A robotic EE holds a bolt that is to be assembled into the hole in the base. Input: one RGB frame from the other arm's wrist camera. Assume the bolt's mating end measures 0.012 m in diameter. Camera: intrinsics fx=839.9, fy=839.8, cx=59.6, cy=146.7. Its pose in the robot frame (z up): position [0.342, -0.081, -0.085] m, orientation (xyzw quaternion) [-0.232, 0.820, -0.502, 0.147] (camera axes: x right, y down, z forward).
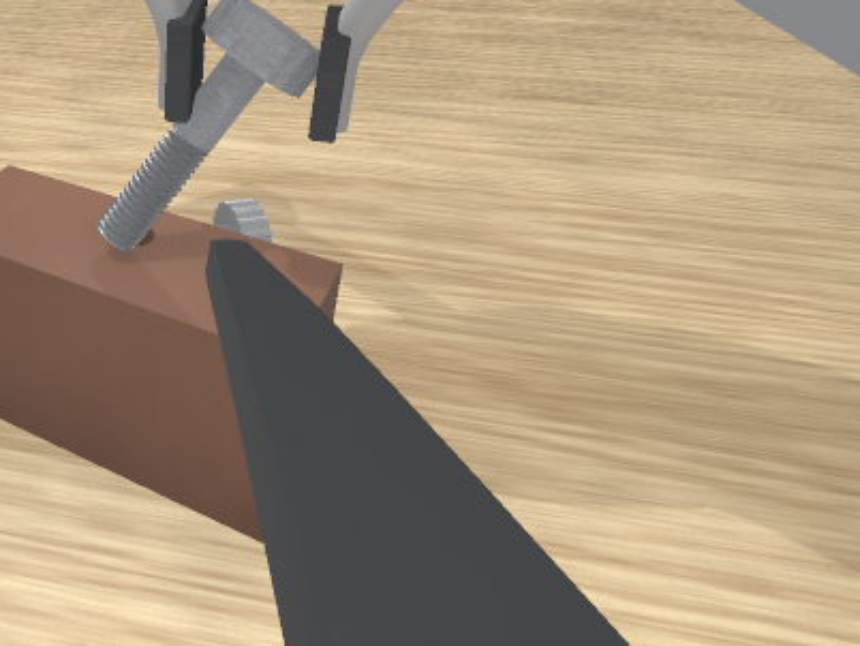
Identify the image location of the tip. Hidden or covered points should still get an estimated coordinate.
(115, 237)

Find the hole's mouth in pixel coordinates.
(132, 234)

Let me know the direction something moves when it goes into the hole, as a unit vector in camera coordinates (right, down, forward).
[0.01, 0.89, 0.45]

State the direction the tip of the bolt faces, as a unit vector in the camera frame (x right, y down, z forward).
[-0.54, 0.77, 0.33]

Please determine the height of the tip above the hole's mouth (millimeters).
4

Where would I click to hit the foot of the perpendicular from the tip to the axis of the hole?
(132, 220)

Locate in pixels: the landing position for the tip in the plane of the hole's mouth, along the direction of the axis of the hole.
(114, 251)

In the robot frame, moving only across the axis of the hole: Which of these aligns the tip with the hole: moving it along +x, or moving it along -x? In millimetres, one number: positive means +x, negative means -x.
0

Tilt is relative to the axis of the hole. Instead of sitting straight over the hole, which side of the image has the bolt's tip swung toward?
Left

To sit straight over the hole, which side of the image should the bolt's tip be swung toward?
Right

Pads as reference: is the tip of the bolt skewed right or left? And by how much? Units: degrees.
30 deg left

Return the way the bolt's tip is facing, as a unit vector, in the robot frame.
[0.44, 0.34, -0.83]

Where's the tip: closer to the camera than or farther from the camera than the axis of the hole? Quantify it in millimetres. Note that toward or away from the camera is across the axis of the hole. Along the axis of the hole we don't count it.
9 mm closer

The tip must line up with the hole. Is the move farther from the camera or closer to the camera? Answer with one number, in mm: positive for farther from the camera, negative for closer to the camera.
9

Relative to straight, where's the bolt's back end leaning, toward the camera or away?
It's leaning away from the camera.

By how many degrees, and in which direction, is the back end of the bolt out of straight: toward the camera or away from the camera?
7°, away from the camera
